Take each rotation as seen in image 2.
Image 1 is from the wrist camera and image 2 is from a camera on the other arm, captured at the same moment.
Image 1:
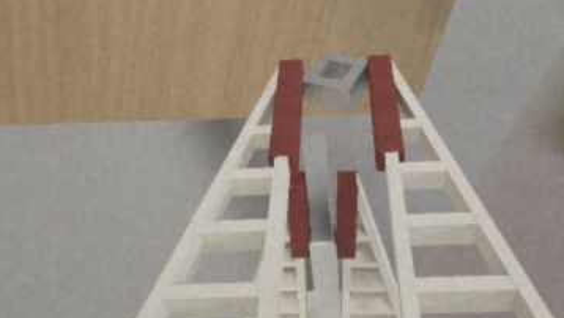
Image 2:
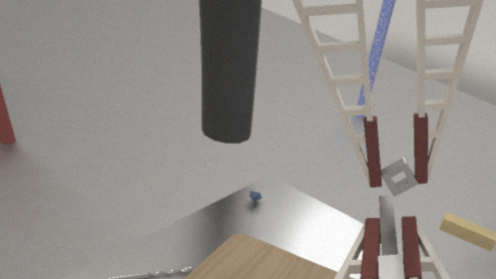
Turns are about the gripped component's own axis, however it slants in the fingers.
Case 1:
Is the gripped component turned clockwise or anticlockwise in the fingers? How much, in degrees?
25° anticlockwise
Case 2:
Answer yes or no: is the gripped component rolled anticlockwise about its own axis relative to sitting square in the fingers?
Yes
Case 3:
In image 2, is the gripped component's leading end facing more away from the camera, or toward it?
Toward
